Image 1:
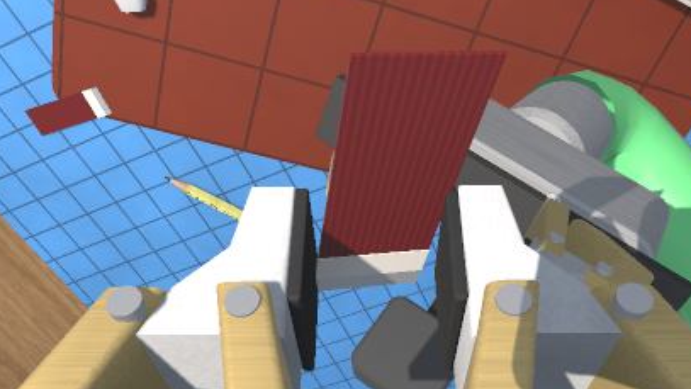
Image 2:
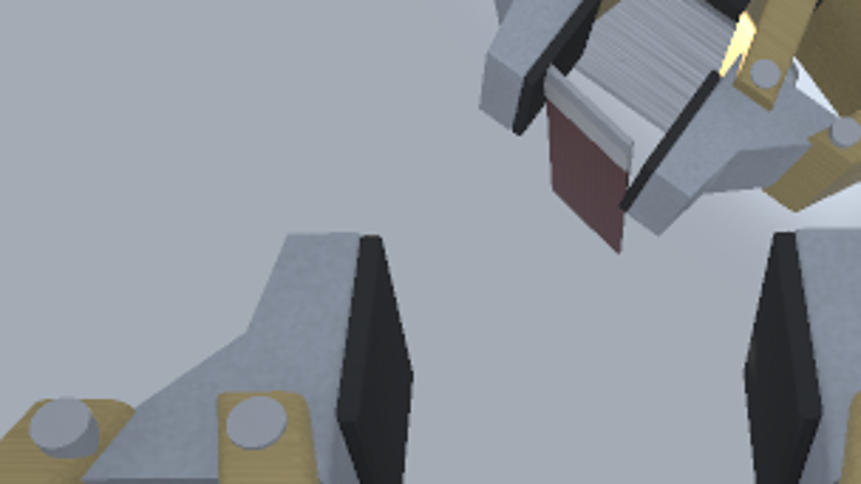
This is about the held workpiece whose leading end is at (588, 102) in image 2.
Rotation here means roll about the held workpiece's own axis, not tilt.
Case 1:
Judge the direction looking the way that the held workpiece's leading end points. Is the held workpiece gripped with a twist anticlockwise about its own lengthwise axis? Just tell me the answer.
Yes
